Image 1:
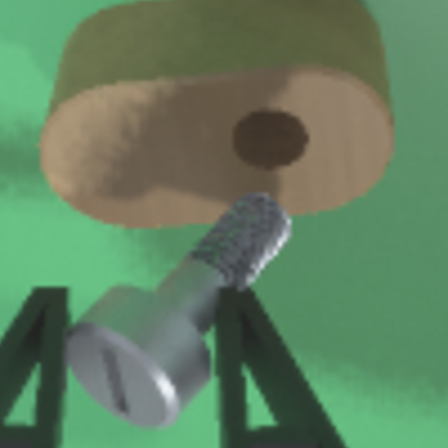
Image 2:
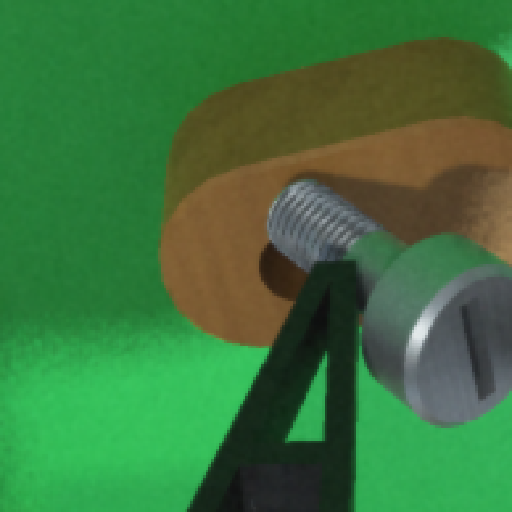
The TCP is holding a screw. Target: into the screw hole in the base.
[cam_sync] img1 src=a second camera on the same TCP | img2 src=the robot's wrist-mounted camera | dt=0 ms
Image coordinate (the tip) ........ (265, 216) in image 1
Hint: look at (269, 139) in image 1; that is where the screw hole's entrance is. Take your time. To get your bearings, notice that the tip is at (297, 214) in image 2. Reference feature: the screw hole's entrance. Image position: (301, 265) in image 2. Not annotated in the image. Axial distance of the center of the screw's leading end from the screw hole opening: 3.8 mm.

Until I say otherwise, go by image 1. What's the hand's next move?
Swing the screw's back end 30.9° right and 2.4° closer to the camera, pivoting on its tip. Shift the screw 8.8 mm closer to the camera. Then slide it straight in.
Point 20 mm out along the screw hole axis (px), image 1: (267, 258)
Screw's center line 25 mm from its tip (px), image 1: (142, 352)
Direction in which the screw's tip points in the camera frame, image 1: [0.62, -0.46, 0.64]
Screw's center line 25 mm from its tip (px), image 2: (444, 324)
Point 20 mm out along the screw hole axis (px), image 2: (307, 391)
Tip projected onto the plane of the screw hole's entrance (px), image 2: (296, 193)
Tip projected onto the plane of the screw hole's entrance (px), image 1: (266, 195)
